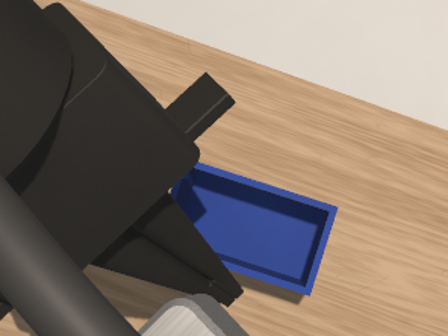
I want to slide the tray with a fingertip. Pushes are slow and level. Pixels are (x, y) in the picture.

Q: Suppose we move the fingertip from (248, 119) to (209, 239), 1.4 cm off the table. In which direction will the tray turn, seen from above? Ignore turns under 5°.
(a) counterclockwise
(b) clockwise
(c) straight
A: a

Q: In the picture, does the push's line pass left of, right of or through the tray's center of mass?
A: Left of it

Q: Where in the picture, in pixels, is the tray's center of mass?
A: (249, 226)
